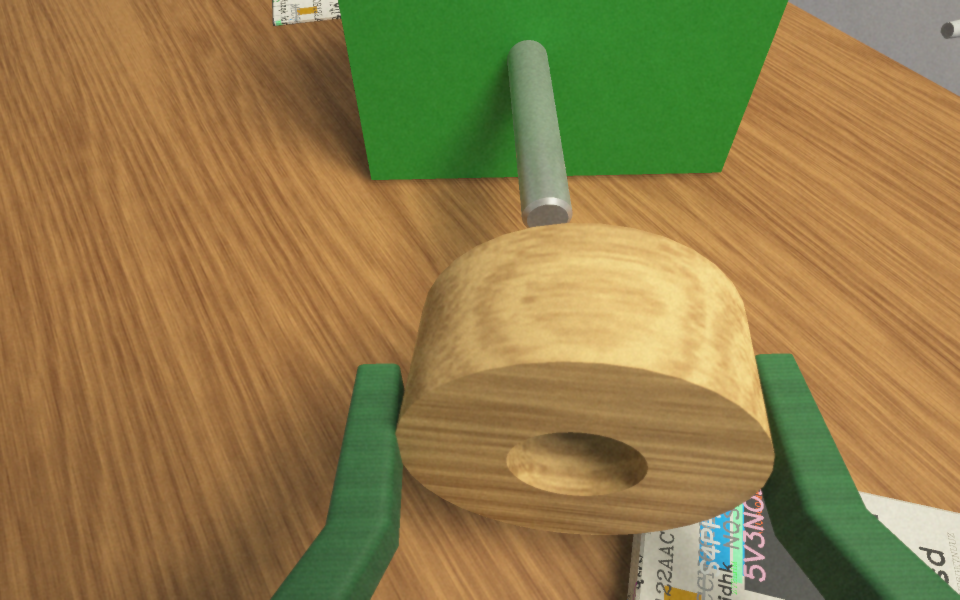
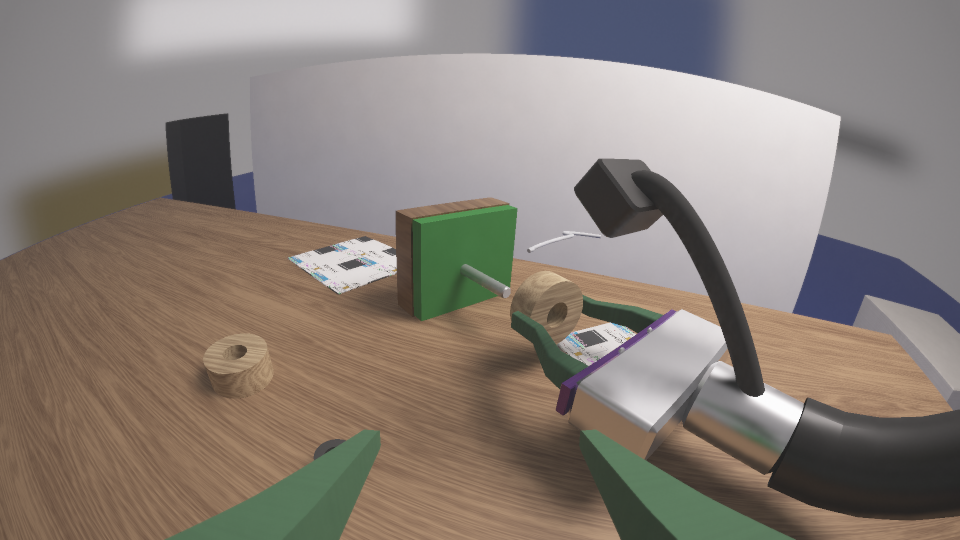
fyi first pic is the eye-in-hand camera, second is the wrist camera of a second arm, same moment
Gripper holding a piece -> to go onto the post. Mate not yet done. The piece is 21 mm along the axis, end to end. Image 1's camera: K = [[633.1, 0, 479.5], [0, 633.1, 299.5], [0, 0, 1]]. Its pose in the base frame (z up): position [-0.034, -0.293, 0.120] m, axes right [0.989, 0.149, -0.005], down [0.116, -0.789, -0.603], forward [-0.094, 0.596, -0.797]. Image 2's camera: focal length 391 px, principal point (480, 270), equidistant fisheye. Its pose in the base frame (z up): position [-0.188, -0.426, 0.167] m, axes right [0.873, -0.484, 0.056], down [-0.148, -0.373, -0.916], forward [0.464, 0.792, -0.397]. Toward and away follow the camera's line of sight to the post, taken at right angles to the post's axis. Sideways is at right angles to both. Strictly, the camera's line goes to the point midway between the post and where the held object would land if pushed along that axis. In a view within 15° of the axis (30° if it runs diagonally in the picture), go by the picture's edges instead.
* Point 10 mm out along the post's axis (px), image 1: (552, 259)
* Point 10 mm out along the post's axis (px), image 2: (515, 298)
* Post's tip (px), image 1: (547, 219)
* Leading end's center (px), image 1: (578, 337)
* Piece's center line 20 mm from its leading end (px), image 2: (556, 314)

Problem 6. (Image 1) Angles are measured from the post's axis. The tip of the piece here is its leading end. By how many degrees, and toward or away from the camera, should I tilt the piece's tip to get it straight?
4 degrees, toward the camera.

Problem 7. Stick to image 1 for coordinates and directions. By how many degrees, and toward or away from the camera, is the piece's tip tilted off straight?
4 degrees, away from the camera.

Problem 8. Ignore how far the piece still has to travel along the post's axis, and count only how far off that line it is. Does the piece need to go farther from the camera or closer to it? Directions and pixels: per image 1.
Farther from the camera, by 4.3 mm.

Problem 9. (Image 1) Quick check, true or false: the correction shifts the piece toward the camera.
False
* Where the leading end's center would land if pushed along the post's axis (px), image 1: (558, 201)
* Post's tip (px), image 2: (506, 293)
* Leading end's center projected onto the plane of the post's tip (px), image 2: (508, 287)
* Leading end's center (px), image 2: (537, 302)
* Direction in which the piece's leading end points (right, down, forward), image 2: [-0.52, -0.32, 0.79]

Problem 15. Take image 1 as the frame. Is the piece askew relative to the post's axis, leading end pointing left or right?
Right

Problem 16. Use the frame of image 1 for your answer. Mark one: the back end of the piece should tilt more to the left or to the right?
right

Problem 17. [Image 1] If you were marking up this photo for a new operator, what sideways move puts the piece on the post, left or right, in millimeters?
Left, 2.4 mm
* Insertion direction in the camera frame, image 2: [-0.63, -0.34, 0.70]
